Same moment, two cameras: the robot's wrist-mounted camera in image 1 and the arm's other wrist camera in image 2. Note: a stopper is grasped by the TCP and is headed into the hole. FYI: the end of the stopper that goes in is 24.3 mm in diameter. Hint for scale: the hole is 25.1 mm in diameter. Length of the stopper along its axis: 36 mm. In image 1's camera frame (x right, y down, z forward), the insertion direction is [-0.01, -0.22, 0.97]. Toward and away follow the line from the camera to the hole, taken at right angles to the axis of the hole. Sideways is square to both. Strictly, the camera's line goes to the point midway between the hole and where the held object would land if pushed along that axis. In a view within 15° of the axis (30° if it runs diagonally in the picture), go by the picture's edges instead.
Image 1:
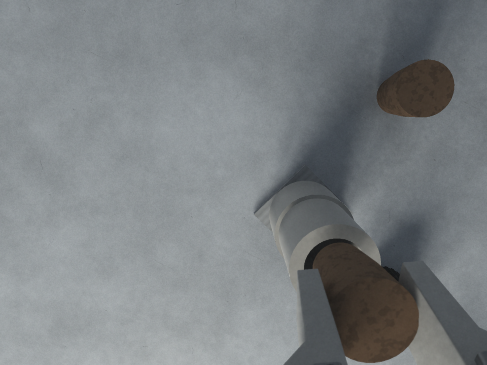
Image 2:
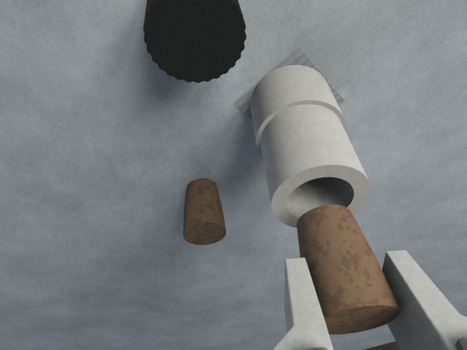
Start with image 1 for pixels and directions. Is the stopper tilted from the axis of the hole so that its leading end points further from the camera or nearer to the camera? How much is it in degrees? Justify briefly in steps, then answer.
If it were straight, the stopper would be seen about 31° from end-on
It's seen about 27° from end-on
Its rear end leans 31 - 27 = 4° nearer to the camera, so its leading end points further from the camera
So: further, 4°
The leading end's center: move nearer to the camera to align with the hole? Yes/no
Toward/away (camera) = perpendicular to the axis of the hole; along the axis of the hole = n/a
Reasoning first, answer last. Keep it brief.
Image 1: leading end at (339, 268), hole at (334, 267)
Image 2: leading end at (323, 220), hole at (320, 200)
Let g be the gap along the axis, d the offset away from image 1's camera, and s the offset to the right in image 1
s ≈ 1.4 mm
In image 1 it looks 0.9 mm out along the axis: 0.52 g + 0.86 d - 0.01 s = 0.9
In image 2 it looks 7.6 mm out along the axis: 0.79 g - 0.6 d + 0.09 s = 7.6
Solving: g = 7.0 mm, d = -3.2 mm
So: no
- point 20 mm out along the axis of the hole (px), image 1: (350, 294)
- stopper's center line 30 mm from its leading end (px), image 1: (365, 310)
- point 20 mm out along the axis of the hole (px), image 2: (334, 246)
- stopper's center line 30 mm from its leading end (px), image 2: (349, 302)
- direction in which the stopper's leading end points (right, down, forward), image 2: [-0.08, -0.75, 0.66]
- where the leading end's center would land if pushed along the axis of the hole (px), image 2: (319, 206)
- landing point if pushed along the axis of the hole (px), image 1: (334, 259)
